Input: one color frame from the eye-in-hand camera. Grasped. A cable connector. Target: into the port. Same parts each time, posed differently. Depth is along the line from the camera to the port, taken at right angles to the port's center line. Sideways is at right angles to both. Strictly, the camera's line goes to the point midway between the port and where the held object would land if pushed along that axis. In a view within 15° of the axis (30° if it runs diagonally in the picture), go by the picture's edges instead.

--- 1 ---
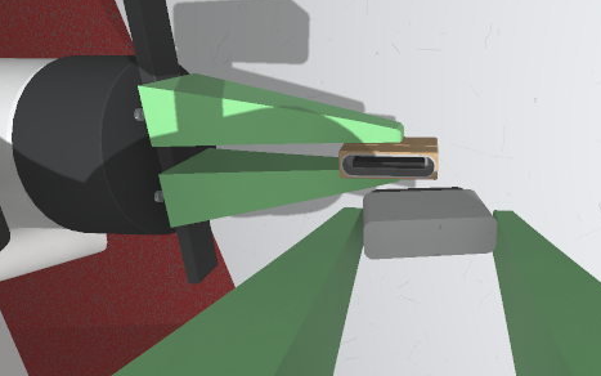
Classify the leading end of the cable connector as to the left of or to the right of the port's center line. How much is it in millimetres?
Right, 12.4 mm
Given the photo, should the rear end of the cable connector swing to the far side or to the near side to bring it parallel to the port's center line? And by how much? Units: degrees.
Far side, 4°
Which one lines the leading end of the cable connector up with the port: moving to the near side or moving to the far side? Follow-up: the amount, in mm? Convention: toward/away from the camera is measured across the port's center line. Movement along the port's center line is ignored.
Near side, 3.4 mm
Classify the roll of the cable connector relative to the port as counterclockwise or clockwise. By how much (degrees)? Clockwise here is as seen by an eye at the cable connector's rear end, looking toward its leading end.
0°

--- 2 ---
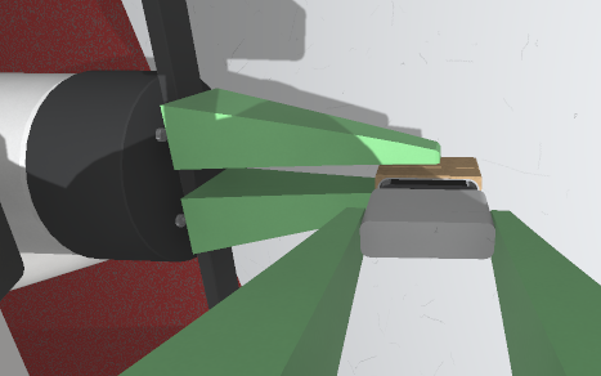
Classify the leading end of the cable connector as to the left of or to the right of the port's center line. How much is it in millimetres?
0.0 mm
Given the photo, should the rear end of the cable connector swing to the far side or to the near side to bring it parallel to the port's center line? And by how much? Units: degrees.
0°
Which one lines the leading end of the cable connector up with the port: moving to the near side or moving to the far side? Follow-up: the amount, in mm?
Near side, 0.1 mm
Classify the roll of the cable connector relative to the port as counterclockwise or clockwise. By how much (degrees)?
0°

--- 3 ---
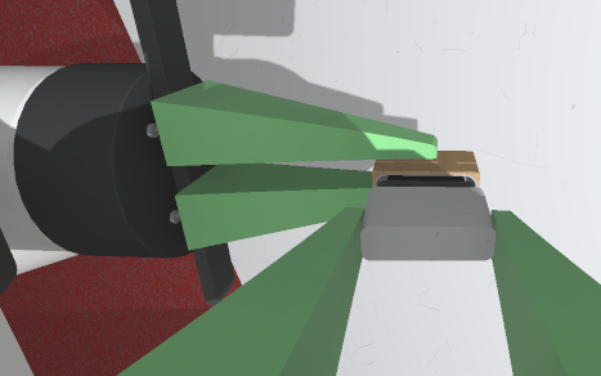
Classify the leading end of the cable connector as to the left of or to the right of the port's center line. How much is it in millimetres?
0.0 mm
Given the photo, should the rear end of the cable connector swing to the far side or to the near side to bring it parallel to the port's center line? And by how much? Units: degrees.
Near side, 3°
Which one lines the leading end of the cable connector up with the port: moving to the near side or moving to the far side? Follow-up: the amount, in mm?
Far side, 0.1 mm
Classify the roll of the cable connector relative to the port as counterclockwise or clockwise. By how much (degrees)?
0°

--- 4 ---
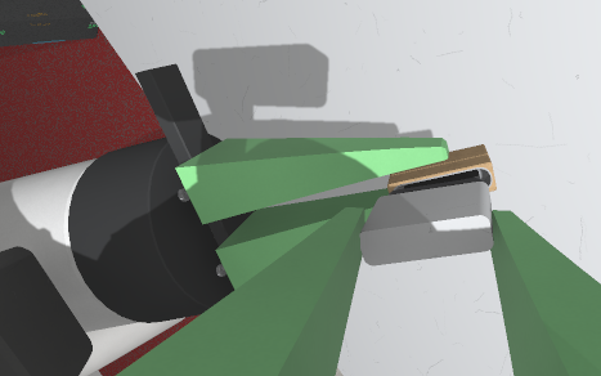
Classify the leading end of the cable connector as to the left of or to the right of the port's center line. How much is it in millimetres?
Left, 2.2 mm
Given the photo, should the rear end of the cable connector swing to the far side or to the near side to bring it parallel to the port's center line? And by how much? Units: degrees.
Near side, 1°
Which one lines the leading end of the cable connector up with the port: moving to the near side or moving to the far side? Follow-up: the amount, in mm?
Near side, 0.6 mm
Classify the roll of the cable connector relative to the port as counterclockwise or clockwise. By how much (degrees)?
Clockwise, 2°

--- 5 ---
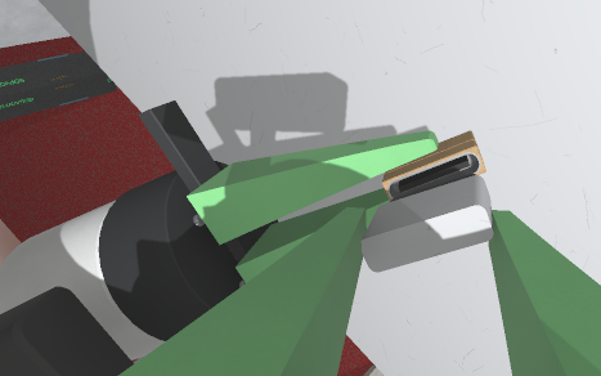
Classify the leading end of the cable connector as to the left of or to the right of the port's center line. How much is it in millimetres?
Right, 0.4 mm
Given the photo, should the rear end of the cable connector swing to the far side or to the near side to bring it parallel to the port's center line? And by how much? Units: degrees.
Far side, 1°
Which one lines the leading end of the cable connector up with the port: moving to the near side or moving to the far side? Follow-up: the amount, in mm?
Near side, 2.6 mm
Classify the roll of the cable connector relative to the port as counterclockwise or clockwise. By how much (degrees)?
Clockwise, 2°

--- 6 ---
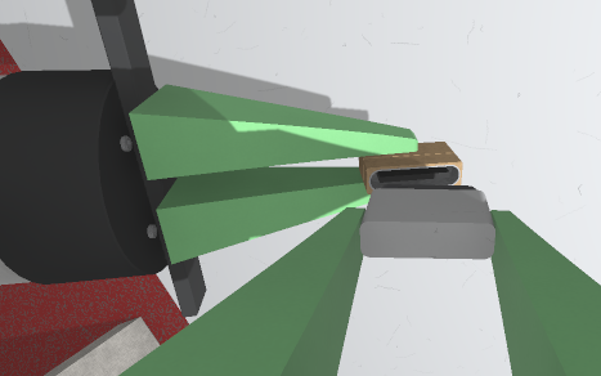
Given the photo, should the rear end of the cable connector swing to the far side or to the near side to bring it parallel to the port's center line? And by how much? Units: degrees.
Far side, 12°
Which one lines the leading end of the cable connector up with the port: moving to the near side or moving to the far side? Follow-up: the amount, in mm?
Far side, 2.0 mm
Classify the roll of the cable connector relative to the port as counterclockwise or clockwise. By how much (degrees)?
Counterclockwise, 1°

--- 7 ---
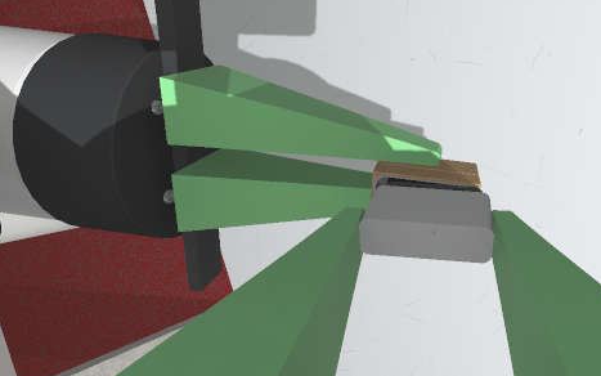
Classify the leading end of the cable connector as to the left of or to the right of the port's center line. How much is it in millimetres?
Right, 3.0 mm
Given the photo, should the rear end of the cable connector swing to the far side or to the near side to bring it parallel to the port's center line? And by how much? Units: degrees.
Near side, 1°
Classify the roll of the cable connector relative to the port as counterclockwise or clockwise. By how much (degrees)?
Counterclockwise, 4°

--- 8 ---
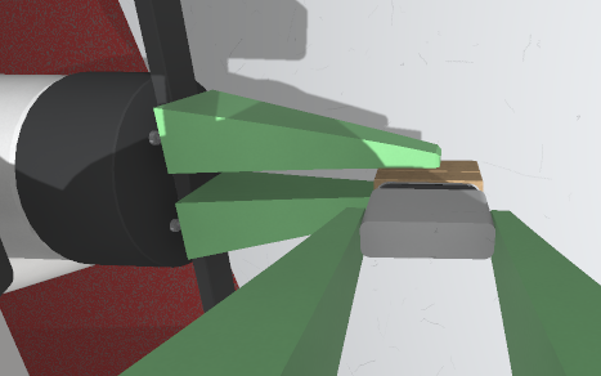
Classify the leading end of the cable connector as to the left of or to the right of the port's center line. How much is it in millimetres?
0.0 mm
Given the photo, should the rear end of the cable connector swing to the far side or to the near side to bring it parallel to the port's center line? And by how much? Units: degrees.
0°
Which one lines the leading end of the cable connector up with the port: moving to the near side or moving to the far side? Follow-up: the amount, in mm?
0.0 mm
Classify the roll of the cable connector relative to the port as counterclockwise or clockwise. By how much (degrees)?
0°
